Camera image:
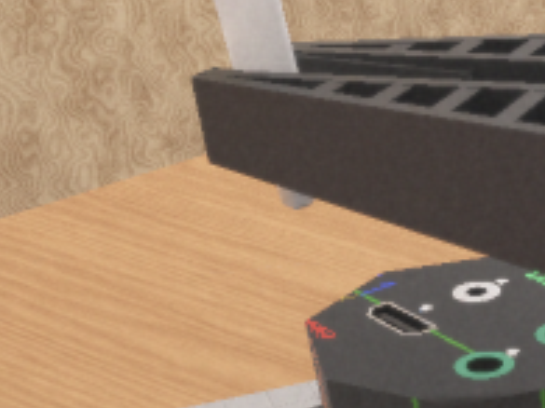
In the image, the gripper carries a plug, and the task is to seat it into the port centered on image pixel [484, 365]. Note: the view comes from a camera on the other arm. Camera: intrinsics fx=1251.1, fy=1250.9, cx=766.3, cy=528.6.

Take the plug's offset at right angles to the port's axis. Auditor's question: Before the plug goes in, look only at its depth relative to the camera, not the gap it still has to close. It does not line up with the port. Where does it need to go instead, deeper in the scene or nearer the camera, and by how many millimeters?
Nearer the camera, 11.5 mm

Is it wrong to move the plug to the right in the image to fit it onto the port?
No

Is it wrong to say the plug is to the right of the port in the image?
Yes

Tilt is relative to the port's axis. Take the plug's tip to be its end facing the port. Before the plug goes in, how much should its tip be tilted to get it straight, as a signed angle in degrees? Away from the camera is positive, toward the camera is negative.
-6°

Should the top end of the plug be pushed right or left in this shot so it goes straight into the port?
Right.

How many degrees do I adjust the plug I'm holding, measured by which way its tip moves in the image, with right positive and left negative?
-3°

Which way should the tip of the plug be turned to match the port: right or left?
Left
